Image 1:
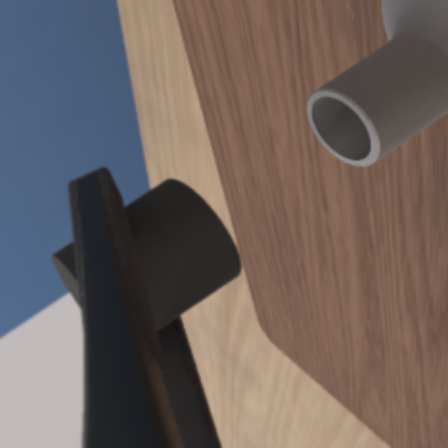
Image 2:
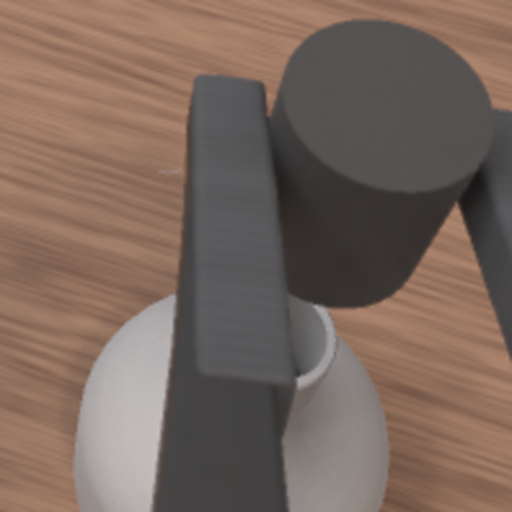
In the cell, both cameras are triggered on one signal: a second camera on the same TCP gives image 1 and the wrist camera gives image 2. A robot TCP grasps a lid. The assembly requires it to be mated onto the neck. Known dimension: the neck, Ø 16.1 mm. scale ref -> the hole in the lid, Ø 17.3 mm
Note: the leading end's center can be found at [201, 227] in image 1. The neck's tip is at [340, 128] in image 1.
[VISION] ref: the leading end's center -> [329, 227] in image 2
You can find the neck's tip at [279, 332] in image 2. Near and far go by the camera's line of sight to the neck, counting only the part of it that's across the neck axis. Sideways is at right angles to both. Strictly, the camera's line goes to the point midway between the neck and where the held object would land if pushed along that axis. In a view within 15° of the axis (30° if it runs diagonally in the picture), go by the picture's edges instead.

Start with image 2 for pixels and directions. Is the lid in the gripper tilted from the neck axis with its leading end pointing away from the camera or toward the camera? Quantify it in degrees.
0°
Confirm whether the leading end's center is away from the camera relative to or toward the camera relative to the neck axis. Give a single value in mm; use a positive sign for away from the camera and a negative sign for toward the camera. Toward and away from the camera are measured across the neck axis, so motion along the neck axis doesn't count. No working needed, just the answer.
-1.1
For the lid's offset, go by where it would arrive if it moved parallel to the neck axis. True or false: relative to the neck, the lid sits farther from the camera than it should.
False
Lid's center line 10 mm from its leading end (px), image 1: [154, 258]
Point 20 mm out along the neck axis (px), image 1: [247, 190]
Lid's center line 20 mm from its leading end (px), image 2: [376, 126]
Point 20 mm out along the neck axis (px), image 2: [310, 263]
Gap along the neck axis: 30.7 mm
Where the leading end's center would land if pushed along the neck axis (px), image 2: [277, 340]
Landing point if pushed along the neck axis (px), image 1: [345, 131]
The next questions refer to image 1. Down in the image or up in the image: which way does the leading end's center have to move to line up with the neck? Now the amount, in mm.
Up, 0.8 mm
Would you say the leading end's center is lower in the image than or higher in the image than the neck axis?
Lower
